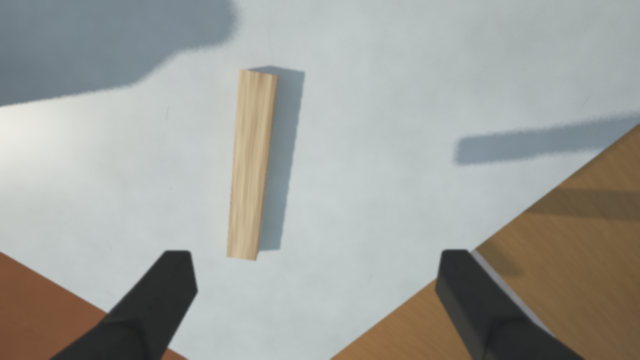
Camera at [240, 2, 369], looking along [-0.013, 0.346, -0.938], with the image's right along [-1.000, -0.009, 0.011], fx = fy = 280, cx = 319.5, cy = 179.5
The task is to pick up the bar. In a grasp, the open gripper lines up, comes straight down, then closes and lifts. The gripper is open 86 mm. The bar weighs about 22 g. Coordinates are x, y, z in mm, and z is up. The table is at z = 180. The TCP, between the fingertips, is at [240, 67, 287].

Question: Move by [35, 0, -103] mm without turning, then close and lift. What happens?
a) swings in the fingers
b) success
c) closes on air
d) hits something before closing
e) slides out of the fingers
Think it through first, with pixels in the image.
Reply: Open fingertips: [205, 175] and [328, 175]
Their height above the table: 4 mm
Way in: clear.
The fingers overlap it by 8 mm from their tips.
Width at the pads: 22 mm
Once gripped, the pads press on it head-on.
Weight: about 22 g
Center of mass: [250, 173], 2 mm horizontally from the middle of where it's gripped
The pads can hold that.
Answer: b

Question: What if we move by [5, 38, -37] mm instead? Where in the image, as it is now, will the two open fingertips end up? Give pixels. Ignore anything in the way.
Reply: [224, 284] and [387, 283]

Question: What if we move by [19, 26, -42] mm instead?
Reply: [198, 259] and [361, 258]

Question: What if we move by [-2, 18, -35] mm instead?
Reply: [234, 256] and [407, 255]
